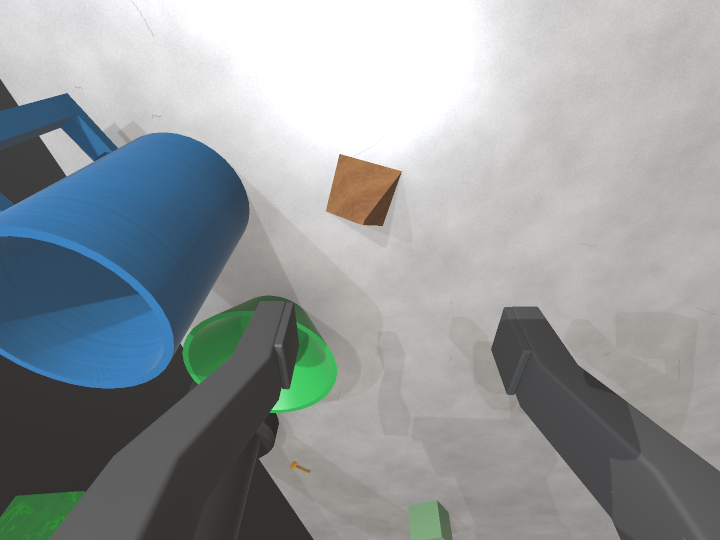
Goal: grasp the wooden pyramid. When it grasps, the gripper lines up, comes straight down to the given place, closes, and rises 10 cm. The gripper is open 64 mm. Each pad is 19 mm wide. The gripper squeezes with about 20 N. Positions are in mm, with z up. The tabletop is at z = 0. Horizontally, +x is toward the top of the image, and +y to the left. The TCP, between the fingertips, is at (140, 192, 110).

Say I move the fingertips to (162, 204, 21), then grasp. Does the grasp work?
No
